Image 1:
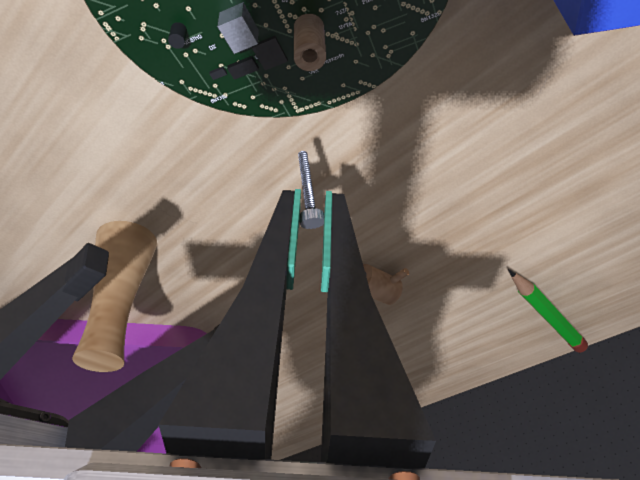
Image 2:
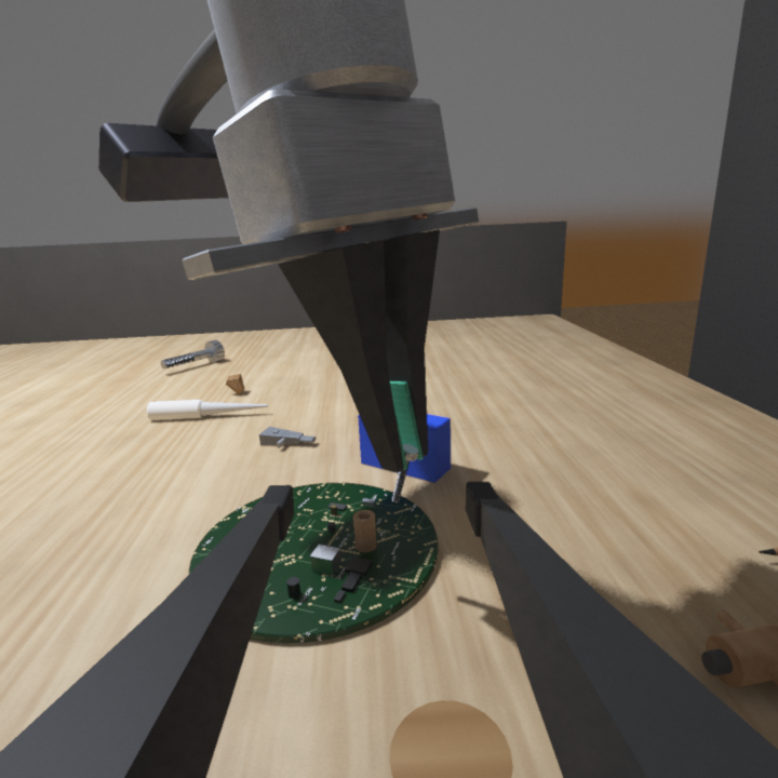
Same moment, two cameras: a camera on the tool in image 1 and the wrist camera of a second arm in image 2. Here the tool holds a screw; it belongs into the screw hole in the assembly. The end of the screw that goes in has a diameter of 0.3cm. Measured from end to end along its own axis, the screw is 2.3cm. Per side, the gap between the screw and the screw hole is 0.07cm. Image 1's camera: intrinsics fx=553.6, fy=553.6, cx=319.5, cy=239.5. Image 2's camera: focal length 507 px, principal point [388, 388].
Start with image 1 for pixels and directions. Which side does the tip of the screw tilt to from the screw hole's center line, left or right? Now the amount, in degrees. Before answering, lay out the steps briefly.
Tip at [302, 153]
20 mm back along its center line: [311, 212]
If it were straight, that would be at [303, 202]
The difference has a component of 7.0 px right
At about 3.57 px/mm, that's 7.0 / 3.57 = 2.0 mm
Its tail end leans asin(2.0 / 20) = 6° that way, so its tip points left
=> 6 degrees left
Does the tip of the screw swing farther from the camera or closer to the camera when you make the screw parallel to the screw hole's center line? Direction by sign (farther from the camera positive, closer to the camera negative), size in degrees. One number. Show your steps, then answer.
If it were straight, the screw would be seen about 43° from end-on
It's seen about 57° from end-on
Its tail end leans 57 - 43 = 14° farther from the camera, so its tip points closer to the camera
=> +14
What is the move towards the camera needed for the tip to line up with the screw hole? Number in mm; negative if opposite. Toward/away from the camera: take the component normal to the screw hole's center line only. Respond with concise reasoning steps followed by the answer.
Image 1: tip at [302, 153], screw hole at [309, 57]
Image 2: tip at [395, 500], screw hole at [364, 515]
Let g be the gap along the axis, d the offset away from image 1's camera, and s the offset to the right in image 1
s ≈ -2.9 mm
In image 1 it looks 27.2 mm out along the axis: 0.55 g + 0.84 d + 0.01 s = 27.2
In image 2 it looks 4.8 mm out along the axis: 0.84 g - 0.39 d + 0.37 s = 4.8
Solving: g = 16.9 mm, d = 21.3 mm
=> +21.3
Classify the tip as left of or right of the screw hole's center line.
left
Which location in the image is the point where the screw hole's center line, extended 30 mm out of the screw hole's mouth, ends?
[312, 125]
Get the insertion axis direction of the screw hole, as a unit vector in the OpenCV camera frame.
[-0.03, -0.78, 0.62]
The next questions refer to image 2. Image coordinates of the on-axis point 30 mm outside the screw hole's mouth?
[359, 452]
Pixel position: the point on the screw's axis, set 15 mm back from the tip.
[404, 468]
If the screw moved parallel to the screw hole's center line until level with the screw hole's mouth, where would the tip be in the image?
[397, 537]
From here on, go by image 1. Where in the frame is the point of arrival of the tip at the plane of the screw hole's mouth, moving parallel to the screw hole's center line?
[302, 116]
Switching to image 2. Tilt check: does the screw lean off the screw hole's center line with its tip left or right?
left
